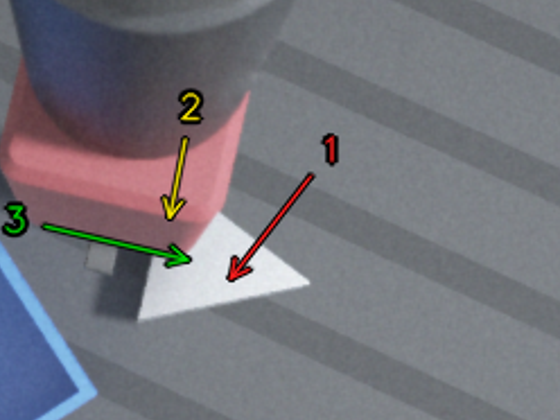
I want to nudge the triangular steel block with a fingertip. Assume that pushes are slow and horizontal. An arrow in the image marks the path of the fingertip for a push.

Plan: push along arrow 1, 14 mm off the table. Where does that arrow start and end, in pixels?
From (310, 176) to (231, 278)

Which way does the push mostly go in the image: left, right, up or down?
down

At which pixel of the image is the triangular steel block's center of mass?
(203, 263)

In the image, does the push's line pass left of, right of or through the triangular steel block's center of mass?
Right of it

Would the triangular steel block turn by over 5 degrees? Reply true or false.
true
